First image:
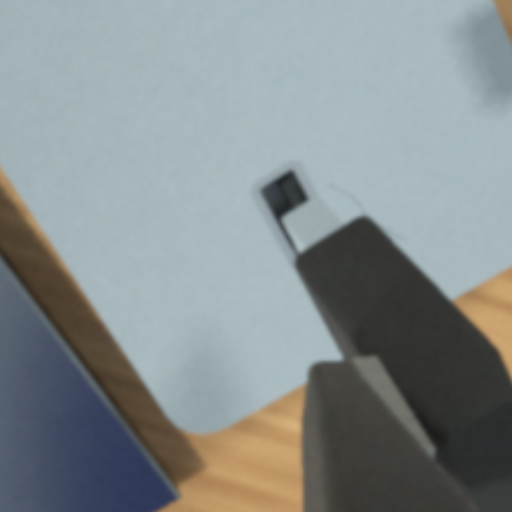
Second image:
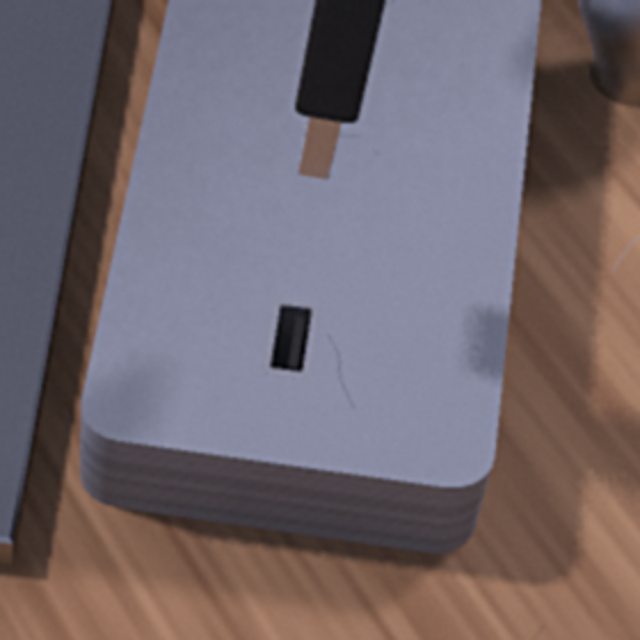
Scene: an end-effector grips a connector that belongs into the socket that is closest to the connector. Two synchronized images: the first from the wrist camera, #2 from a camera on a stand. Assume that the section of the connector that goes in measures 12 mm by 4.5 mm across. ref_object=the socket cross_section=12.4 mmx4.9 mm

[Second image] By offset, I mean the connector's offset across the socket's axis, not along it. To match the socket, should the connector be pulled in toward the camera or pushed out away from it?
Pulled in
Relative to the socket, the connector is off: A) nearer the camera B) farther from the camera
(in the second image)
B
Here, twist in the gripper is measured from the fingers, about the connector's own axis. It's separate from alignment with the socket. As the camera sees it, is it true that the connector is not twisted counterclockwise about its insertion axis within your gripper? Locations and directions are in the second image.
No
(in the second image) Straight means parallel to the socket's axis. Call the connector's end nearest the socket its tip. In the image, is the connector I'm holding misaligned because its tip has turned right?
No
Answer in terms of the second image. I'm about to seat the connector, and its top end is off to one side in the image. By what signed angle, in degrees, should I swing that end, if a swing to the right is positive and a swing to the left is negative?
-3°
